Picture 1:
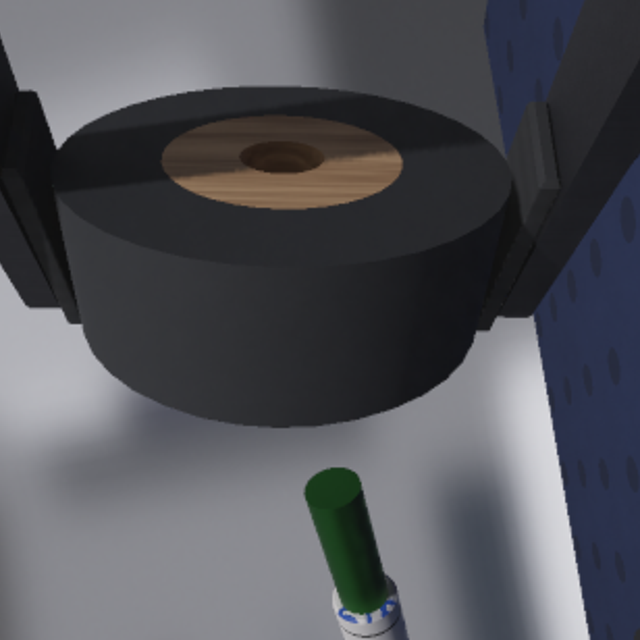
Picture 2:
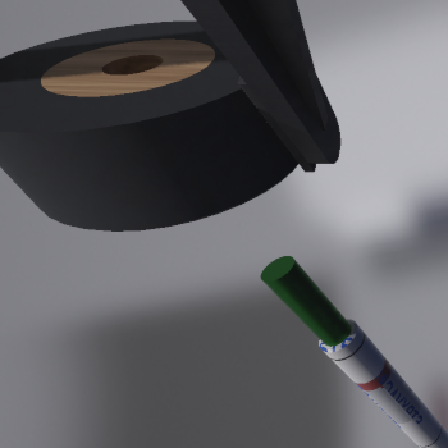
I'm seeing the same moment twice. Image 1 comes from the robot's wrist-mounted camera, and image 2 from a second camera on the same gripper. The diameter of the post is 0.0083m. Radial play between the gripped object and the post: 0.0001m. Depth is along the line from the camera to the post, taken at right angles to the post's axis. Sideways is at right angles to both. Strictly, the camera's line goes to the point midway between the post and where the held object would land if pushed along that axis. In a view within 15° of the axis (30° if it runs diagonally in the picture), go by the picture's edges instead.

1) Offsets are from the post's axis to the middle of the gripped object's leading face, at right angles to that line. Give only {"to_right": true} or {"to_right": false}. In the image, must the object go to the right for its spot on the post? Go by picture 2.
{"to_right": false}
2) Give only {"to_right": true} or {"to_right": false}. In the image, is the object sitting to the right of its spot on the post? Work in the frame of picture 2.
{"to_right": true}
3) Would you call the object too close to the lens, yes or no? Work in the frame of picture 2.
No
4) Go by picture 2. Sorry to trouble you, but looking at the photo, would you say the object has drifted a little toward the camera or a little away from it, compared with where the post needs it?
away
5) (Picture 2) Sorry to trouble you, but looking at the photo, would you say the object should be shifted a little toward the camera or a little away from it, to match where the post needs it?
toward
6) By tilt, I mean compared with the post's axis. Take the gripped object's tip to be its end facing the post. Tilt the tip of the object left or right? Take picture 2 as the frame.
Right
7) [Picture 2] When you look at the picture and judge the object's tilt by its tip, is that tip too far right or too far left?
The tip is too far left.
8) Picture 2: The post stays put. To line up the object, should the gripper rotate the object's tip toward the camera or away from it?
Rotate the tip 11° toward the camera.
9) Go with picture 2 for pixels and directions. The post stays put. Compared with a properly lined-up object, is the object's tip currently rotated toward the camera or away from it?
The tip is rotated 11° away from the camera.
